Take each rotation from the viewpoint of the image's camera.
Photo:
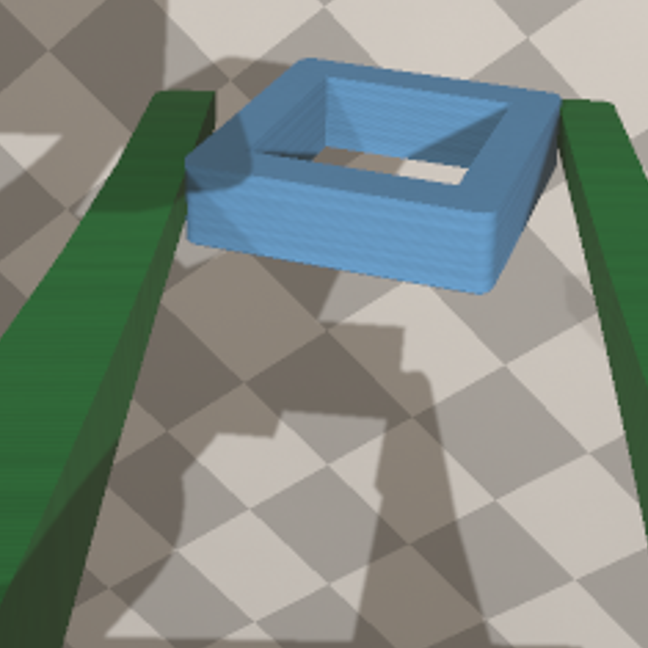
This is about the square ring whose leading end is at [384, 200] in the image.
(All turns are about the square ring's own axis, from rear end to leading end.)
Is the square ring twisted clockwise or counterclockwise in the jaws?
Clockwise
